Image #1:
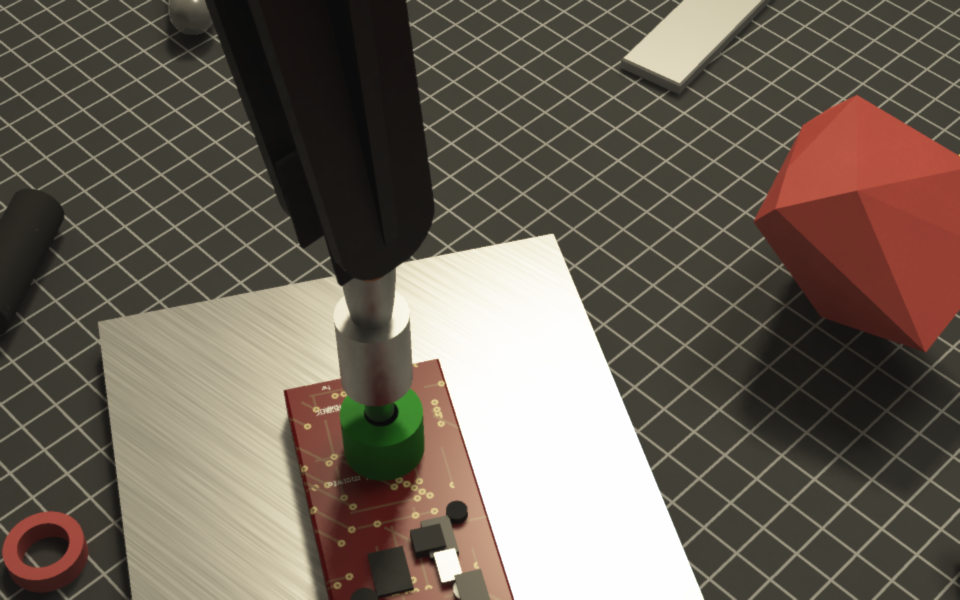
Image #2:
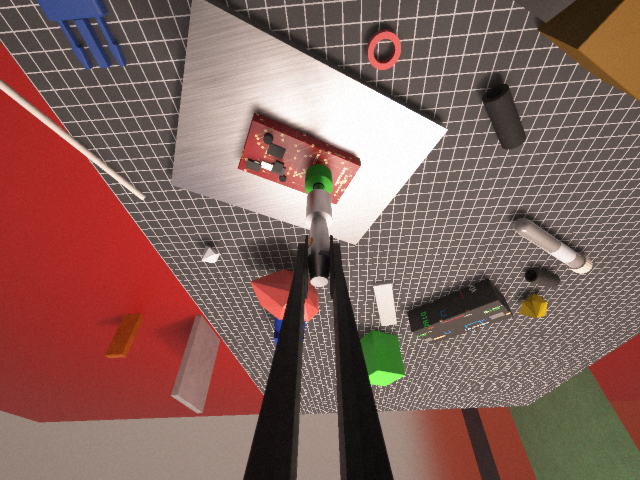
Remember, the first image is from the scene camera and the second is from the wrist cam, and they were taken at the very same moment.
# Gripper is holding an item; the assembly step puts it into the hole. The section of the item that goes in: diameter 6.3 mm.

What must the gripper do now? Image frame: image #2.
It's lined up and straight, so push it straight in.
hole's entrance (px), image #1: (381, 412)
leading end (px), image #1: (379, 411)
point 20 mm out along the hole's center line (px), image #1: (376, 353)
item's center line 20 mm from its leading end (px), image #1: (374, 351)
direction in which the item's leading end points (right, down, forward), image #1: [0.00, 0.66, 0.75]
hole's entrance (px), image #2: (318, 187)
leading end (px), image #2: (318, 187)
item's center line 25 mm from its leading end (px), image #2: (319, 213)
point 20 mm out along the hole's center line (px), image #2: (318, 207)
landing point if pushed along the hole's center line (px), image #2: (318, 187)
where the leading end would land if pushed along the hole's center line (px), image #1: (380, 412)
